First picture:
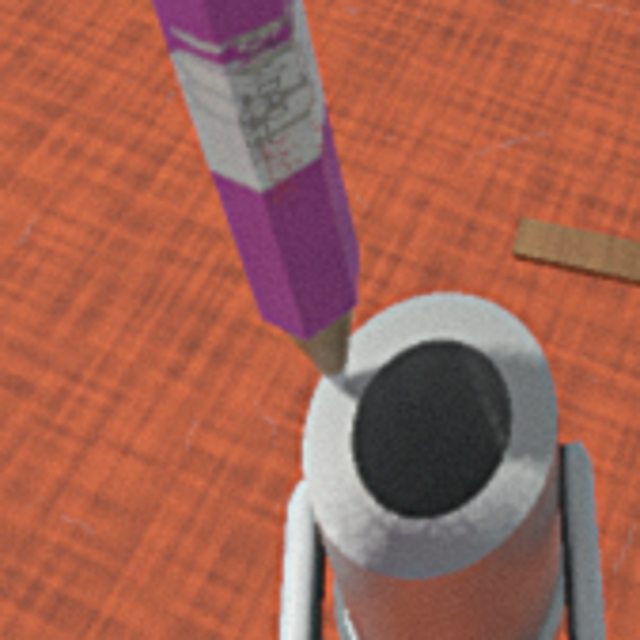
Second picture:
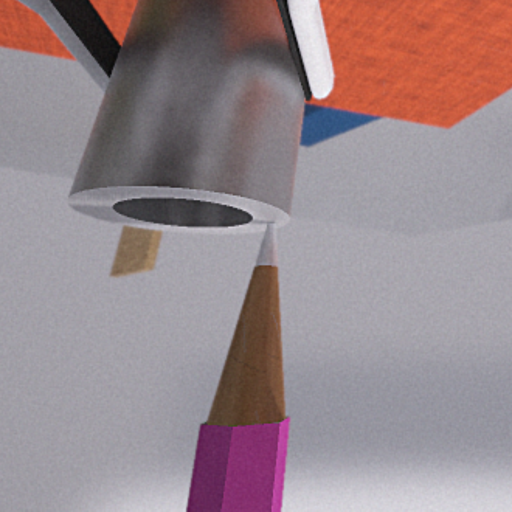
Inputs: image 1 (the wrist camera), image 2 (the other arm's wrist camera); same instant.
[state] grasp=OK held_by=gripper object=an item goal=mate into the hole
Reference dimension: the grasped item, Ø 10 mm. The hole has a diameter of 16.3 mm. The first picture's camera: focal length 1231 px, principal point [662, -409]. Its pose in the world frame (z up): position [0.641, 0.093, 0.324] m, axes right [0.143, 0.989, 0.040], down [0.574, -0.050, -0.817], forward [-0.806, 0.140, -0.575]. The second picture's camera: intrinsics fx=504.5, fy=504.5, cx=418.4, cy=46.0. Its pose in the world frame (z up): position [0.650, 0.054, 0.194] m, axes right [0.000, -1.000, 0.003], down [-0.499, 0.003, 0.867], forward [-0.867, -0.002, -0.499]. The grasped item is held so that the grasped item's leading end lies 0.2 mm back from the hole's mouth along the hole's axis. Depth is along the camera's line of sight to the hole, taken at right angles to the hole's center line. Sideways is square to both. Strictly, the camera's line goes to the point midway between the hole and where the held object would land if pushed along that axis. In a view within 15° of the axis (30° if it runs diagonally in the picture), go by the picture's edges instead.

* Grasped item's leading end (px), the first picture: [339, 383]
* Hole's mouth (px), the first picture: [432, 424]
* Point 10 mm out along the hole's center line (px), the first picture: [425, 382]
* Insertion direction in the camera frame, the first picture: [-0.05, 0.81, 0.59]
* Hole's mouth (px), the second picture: [185, 214]
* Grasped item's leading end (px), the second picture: [271, 223]
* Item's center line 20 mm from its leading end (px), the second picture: [248, 407]
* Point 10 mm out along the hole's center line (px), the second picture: [165, 303]
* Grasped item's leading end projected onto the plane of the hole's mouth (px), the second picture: [271, 222]
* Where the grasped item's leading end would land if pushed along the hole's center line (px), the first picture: [339, 384]

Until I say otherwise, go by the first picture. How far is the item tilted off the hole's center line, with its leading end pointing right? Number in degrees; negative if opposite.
1

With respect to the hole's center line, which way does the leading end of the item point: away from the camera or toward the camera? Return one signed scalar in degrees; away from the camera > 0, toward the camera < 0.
-1

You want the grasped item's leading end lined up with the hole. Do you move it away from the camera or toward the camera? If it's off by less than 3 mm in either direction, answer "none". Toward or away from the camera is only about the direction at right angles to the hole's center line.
Toward

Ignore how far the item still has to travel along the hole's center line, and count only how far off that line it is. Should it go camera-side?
Yes.

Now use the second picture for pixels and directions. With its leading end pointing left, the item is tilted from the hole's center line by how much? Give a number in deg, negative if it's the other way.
1
